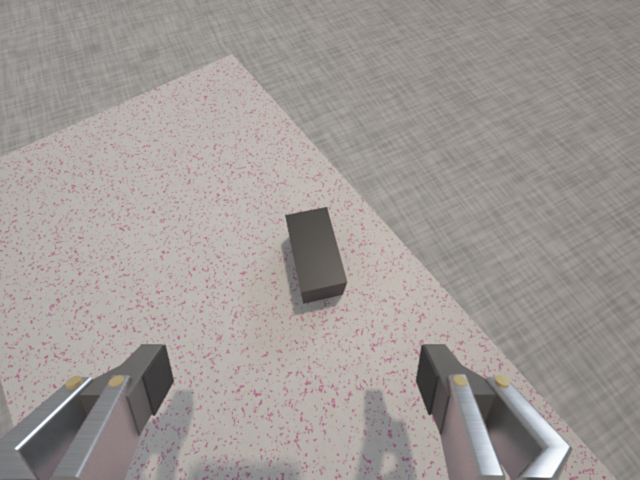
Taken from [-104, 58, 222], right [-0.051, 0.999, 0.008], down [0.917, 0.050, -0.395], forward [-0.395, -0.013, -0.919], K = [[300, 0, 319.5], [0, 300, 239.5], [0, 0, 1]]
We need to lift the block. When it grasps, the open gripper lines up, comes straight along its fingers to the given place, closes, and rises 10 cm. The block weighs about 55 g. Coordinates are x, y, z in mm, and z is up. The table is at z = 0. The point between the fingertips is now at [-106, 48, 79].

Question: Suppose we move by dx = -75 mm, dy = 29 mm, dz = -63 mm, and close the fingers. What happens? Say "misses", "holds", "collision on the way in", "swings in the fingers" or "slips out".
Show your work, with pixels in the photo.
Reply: Open fingertips: [273, 256] and [422, 256]
Their height above the table: 15 mm
Way in: clear.
The fingers overlap it by 37 mm from their tips.
Width at the pads: 30 mm
Once gripped, the pads press on it head-on.
Weight: about 55 g
Center of mass: [314, 256]
The pads can hold that.
Answer: holds
